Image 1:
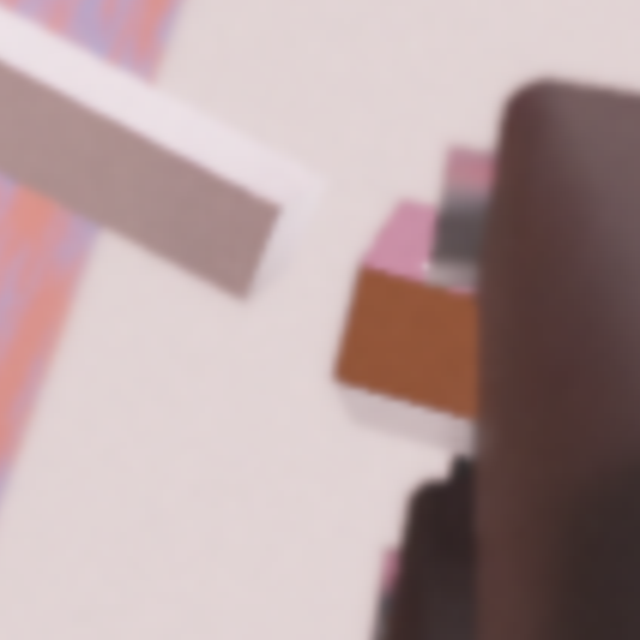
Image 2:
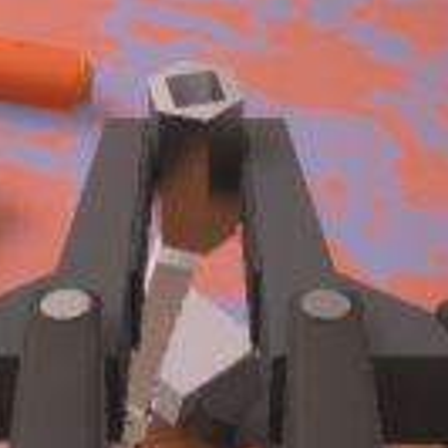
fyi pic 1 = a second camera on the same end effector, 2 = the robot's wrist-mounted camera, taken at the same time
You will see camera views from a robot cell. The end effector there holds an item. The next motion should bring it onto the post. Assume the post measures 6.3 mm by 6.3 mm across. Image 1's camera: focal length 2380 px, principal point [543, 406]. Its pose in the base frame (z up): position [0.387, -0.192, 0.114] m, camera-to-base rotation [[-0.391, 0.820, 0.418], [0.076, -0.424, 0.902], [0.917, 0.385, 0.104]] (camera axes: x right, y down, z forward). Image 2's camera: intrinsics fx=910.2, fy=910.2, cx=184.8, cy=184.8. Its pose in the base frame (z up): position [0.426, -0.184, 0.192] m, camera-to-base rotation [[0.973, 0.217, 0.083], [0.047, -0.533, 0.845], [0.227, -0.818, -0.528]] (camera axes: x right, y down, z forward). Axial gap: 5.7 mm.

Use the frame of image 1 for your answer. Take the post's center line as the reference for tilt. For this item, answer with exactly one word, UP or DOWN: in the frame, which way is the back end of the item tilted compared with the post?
UP
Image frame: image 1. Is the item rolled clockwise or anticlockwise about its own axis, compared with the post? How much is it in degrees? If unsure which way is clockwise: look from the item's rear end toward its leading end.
18° anticlockwise
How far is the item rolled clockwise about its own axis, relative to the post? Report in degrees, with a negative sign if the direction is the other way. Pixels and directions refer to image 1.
-18
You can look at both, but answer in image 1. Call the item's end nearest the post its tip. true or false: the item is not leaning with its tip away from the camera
false
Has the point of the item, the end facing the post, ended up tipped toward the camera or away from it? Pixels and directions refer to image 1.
Away from it
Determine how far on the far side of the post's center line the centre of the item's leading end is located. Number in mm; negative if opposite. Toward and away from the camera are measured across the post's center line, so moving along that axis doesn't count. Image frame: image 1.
+1
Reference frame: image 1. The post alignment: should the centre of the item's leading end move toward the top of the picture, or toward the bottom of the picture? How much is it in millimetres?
1 mm up
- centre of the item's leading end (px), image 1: [371, 310]
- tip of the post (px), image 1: [285, 241]
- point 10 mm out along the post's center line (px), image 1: [448, 327]
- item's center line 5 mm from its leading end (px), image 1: [458, 334]
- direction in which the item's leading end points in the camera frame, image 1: [-0.95, -0.27, 0.17]
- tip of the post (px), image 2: [177, 250]
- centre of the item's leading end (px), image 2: [195, 225]
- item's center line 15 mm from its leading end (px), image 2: [195, 149]
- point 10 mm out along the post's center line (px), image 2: [192, 206]
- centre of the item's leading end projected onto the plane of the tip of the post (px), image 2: [187, 250]
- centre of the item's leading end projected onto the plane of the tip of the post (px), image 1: [279, 261]
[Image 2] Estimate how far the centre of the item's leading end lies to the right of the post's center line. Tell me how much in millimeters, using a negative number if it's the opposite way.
+1
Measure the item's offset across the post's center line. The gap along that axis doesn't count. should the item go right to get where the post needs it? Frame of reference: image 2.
no
